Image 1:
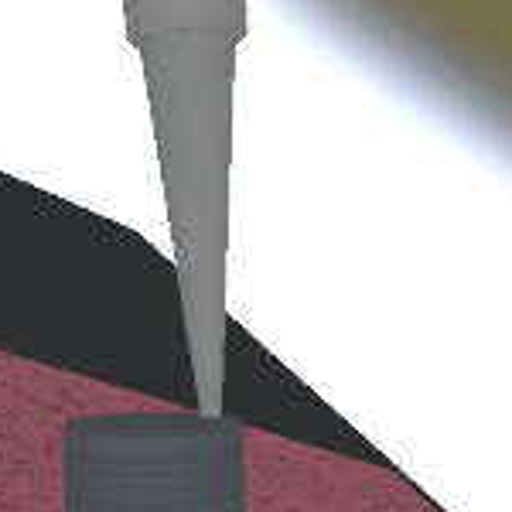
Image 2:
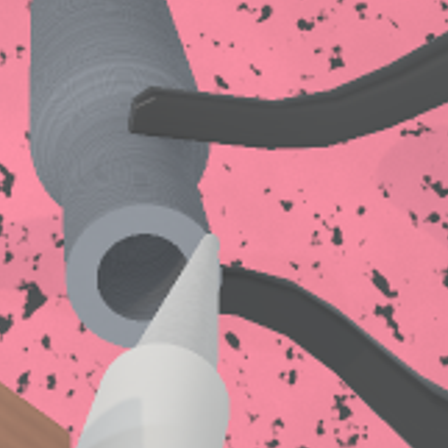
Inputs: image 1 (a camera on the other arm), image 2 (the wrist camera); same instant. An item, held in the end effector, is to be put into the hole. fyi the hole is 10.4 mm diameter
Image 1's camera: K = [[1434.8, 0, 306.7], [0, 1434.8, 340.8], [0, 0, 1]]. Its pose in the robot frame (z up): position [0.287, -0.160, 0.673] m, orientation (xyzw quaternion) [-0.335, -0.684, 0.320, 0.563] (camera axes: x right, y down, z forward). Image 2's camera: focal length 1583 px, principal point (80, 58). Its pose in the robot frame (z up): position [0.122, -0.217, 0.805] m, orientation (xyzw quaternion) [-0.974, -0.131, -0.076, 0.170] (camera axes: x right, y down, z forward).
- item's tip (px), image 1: (211, 417)
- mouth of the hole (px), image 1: (153, 423)
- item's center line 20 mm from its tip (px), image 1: (197, 203)
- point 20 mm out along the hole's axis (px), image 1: (149, 214)
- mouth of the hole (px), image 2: (143, 277)
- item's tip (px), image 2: (210, 241)
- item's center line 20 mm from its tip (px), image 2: (187, 321)
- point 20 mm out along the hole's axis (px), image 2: (157, 357)
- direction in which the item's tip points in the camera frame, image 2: [0.19, -0.28, 0.94]
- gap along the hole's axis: 1.5 mm
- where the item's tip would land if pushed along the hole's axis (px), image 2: (209, 236)
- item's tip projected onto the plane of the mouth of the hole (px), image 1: (211, 433)
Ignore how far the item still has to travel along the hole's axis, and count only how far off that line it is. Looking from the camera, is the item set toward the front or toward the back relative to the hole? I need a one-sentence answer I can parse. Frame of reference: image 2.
It is set toward the front.
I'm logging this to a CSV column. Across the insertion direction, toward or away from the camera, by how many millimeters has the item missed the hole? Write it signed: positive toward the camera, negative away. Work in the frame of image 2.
3.1
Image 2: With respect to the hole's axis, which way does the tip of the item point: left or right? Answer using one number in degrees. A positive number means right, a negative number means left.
13
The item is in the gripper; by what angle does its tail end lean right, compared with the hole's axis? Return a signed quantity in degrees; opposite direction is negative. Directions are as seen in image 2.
-13
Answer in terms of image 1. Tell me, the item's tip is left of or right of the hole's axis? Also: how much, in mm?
5.4 mm right
